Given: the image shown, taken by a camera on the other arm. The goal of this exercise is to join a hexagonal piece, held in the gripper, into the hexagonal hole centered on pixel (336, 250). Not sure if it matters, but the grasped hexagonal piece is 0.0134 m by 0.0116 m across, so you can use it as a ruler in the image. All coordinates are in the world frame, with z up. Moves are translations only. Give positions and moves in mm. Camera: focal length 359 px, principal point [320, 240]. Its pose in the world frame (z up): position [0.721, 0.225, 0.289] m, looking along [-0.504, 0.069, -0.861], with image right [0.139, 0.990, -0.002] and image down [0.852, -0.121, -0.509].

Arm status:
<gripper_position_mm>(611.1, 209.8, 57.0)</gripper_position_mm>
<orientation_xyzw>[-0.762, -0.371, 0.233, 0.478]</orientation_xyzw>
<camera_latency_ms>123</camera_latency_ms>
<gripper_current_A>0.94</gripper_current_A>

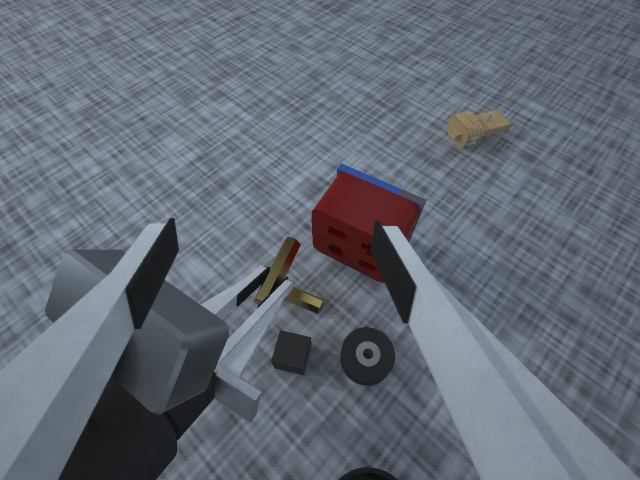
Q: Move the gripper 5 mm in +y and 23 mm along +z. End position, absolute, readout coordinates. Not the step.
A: (611.1, 214.8, 80.0)
